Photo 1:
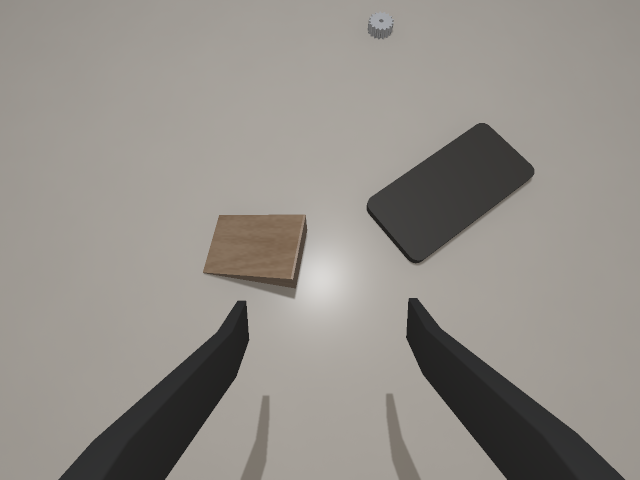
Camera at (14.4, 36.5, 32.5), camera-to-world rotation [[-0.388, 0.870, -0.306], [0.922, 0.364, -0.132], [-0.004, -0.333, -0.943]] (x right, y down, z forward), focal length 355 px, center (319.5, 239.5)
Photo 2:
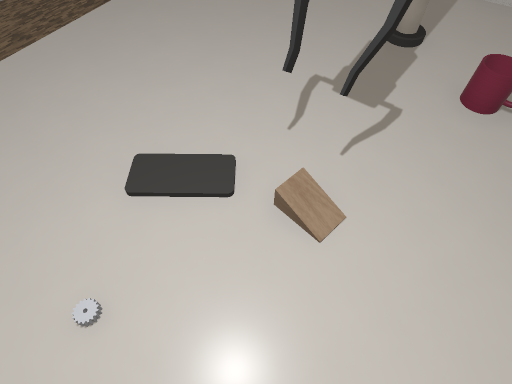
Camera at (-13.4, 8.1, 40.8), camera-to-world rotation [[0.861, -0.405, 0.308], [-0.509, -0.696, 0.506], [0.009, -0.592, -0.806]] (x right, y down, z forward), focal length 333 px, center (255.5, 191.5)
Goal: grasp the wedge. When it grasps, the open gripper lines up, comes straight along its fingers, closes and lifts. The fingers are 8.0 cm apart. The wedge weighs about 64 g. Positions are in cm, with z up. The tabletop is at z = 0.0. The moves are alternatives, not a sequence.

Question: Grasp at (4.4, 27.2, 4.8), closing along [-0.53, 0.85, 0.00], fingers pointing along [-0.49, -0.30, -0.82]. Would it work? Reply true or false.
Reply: false

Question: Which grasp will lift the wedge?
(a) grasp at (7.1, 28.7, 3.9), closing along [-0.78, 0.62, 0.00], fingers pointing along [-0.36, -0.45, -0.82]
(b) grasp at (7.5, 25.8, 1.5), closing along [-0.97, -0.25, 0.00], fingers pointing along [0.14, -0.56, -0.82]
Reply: (b)

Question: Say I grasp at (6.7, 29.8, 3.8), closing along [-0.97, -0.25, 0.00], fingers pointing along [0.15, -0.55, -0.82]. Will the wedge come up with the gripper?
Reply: Yes.
